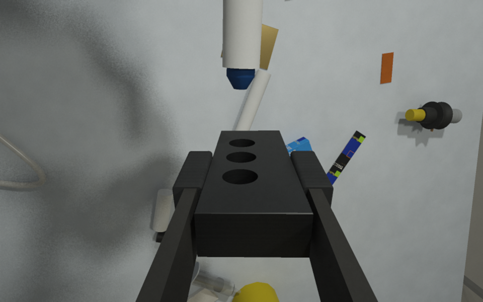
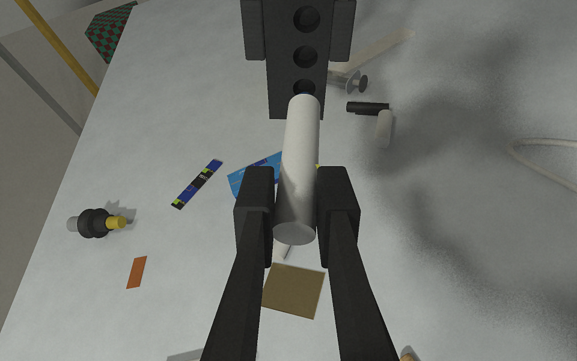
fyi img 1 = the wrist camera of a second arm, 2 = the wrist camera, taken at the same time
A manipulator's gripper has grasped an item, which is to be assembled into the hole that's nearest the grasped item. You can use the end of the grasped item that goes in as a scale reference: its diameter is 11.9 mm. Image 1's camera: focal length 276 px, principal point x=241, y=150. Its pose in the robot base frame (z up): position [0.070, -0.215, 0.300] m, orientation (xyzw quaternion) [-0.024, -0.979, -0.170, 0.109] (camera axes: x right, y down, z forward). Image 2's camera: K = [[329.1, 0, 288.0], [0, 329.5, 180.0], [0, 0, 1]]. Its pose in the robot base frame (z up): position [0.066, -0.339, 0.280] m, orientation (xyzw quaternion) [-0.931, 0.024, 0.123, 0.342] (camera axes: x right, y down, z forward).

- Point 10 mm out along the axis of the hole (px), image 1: x=241, y=135
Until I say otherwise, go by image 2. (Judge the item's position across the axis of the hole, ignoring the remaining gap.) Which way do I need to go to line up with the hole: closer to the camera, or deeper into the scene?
Closer to the camera.
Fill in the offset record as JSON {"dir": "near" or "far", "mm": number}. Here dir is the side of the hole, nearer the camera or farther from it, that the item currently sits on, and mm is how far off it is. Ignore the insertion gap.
{"dir": "far", "mm": 4.7}
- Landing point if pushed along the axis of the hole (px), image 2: x=305, y=64
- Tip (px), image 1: x=240, y=88
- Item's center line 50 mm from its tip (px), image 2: x=298, y=170
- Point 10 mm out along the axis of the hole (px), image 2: x=305, y=67
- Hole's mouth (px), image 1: x=241, y=157
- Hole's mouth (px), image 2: x=305, y=57
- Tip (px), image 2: x=305, y=96
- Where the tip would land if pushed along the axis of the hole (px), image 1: x=240, y=153
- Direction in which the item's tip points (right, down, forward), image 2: [0.08, -0.76, 0.64]
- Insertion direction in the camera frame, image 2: [0.04, -0.76, 0.64]
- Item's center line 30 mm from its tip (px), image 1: x=242, y=10
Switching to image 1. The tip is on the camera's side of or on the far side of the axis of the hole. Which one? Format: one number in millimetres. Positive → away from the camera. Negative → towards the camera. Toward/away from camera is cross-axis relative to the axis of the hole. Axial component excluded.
4.7
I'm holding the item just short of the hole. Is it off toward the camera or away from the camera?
It's off away from the camera.
